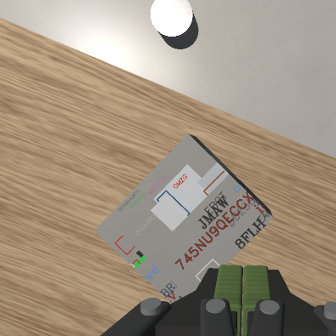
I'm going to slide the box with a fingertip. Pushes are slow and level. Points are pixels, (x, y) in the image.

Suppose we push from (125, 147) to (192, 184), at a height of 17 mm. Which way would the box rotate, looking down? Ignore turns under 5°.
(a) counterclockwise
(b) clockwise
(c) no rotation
b
